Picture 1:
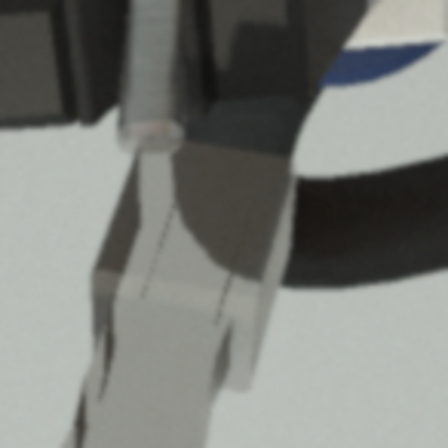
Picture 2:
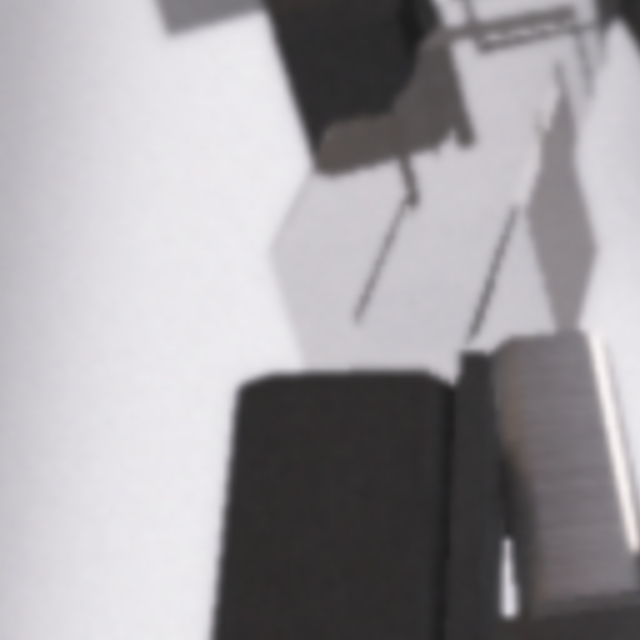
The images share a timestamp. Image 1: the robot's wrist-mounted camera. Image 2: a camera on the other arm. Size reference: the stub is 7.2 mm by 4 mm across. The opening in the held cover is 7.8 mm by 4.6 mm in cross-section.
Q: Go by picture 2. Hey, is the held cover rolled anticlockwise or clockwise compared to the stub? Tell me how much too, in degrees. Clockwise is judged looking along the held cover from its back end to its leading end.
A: Clockwise, 9°
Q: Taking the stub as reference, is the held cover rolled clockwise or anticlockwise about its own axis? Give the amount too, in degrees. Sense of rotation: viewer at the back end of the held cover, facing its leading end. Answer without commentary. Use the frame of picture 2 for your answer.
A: Clockwise, 9°
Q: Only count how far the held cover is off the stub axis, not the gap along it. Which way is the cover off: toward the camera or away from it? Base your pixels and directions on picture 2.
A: Away from the camera, 0.7 mm.
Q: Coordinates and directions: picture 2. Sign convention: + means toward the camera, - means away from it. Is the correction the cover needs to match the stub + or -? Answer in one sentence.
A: The correction is +.
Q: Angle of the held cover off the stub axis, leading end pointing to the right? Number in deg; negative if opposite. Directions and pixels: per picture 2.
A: -11
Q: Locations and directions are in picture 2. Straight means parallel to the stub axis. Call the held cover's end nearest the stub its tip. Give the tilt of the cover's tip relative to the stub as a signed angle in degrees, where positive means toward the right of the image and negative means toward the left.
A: -11°
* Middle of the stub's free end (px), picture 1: (149, 144)
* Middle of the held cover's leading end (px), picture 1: (216, 196)
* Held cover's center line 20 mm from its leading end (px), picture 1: (171, 335)
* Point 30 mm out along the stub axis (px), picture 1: (131, 348)
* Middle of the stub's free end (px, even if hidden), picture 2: (548, 356)
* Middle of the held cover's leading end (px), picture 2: (418, 319)
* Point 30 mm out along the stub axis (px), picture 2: (517, 166)
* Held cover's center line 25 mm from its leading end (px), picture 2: (476, 163)
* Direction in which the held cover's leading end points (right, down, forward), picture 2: [-0.03, 0.51, -0.86]
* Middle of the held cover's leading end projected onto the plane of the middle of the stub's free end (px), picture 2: (422, 379)
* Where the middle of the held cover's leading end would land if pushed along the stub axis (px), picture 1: (219, 143)
